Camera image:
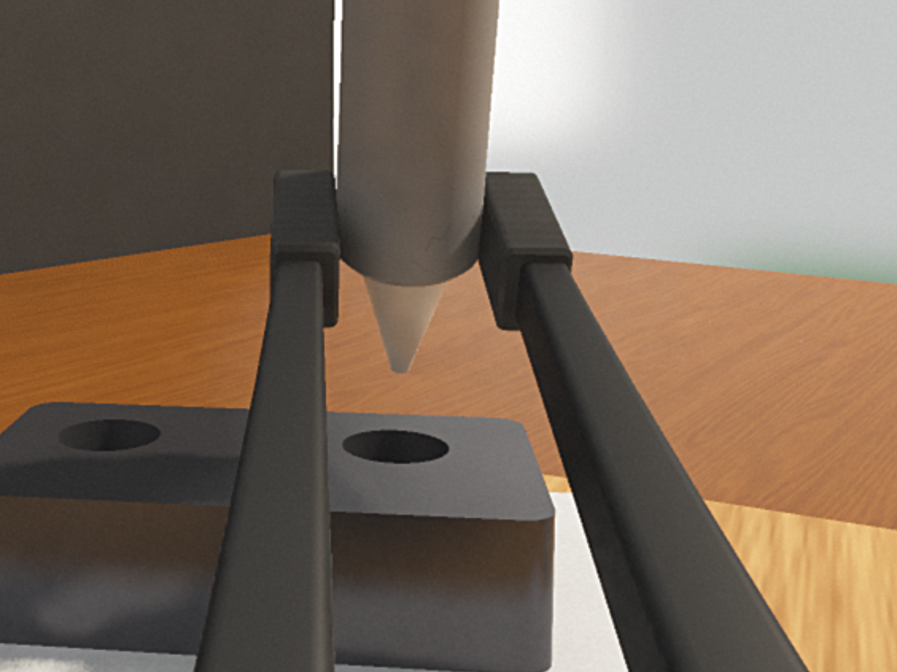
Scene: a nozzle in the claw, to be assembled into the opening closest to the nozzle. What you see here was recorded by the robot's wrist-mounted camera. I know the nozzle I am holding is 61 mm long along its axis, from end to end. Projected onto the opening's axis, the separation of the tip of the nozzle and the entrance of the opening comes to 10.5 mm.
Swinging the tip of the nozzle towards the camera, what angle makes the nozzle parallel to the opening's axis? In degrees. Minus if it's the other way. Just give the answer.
20.3
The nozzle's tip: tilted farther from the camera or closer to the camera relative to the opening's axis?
Farther
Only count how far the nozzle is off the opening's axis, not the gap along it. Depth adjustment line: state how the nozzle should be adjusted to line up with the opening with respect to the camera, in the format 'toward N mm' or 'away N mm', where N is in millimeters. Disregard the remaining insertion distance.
away 3.1 mm
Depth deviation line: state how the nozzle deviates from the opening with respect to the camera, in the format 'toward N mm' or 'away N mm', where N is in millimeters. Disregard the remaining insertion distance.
toward 3.1 mm
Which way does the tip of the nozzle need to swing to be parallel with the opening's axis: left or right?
Right
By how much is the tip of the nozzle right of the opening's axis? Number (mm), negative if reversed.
0.4
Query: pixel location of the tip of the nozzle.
(399, 367)
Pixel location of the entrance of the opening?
(395, 446)
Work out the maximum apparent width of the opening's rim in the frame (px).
107
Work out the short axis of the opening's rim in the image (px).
33
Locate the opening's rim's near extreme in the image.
(395, 463)
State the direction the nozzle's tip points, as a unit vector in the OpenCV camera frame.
[0.00, 0.91, 0.41]
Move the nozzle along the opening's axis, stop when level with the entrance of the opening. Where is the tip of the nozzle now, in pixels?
(398, 454)
